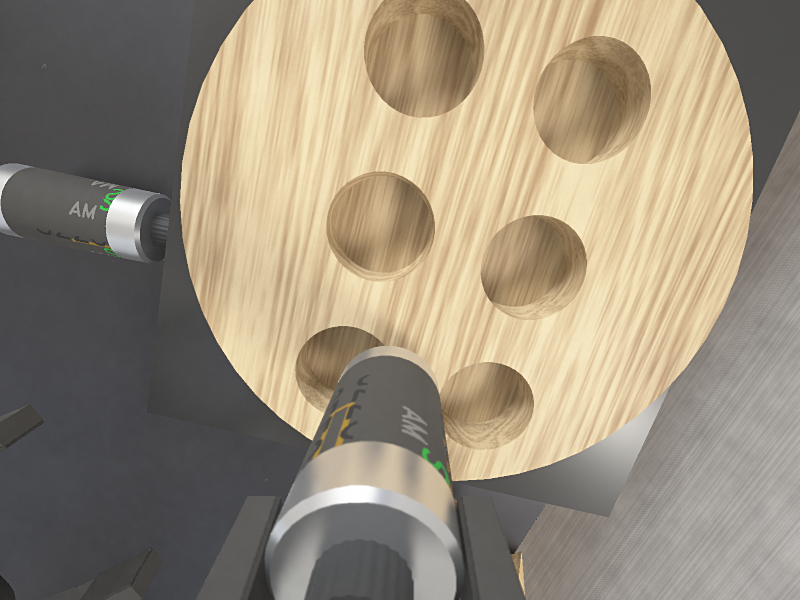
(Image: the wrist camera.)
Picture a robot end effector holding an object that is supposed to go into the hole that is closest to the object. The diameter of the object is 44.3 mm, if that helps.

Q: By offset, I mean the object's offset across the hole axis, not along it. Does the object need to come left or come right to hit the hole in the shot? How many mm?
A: Left, 21.2 mm

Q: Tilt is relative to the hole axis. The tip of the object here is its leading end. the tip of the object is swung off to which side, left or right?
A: right
